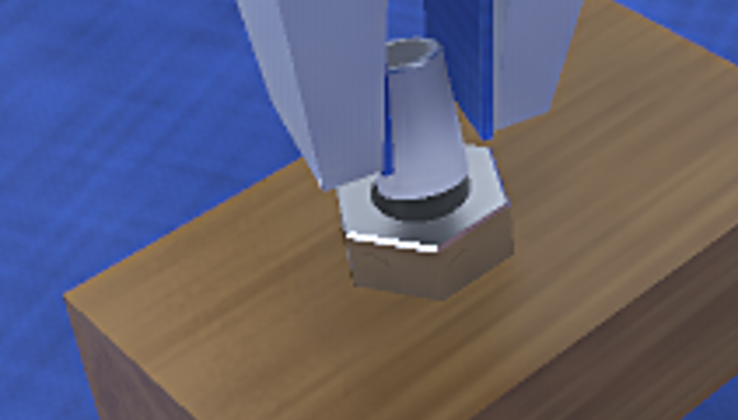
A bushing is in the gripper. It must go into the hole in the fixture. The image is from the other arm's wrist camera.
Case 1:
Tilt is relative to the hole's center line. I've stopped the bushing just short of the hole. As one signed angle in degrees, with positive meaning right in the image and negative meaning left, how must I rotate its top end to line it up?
6°
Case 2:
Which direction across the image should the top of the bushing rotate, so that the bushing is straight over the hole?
Right
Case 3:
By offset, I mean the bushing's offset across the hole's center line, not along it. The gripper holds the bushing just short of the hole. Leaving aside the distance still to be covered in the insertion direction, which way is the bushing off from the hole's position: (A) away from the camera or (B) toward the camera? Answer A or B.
B
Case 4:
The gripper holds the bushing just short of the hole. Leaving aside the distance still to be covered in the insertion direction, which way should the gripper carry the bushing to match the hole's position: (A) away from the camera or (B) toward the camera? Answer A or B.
A
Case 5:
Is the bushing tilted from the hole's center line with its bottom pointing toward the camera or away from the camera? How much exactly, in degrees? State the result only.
toward, 16°
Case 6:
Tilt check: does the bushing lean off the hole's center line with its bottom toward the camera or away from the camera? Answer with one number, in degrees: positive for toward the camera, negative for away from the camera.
+16
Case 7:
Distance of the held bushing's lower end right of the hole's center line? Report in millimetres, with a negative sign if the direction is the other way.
0
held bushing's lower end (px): (423, 178)
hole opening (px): (420, 189)
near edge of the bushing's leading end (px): (424, 197)
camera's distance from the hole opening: 18.6 cm
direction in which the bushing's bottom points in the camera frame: [0.18, 0.92, 0.35]
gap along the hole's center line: 5 mm
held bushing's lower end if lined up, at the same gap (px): (416, 154)
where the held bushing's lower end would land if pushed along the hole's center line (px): (427, 213)
